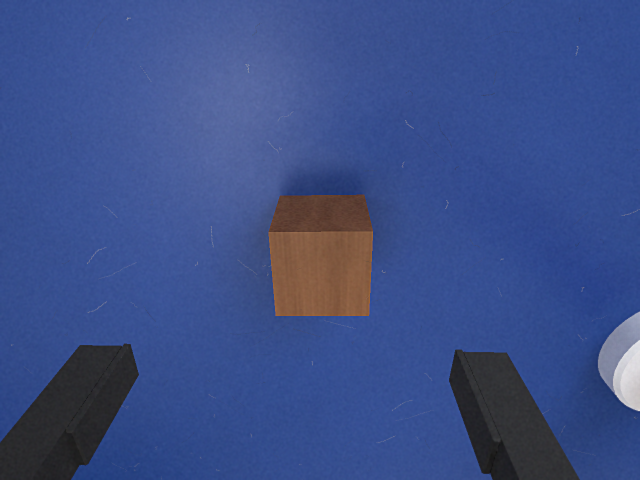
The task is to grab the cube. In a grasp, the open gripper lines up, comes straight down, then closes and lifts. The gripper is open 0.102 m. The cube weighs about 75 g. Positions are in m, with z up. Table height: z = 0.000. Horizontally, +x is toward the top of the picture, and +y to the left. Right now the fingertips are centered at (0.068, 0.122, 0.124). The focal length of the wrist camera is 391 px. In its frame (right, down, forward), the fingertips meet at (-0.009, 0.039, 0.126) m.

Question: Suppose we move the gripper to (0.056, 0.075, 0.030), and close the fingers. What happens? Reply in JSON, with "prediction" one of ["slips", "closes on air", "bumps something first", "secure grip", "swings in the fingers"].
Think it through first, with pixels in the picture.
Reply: Open fingertips: (300, 253) and (486, 256)
Their height above the table: 0.030 m
Way in: a finger hits the cube at (296, 283).
Answer: {"prediction": "bumps something first"}
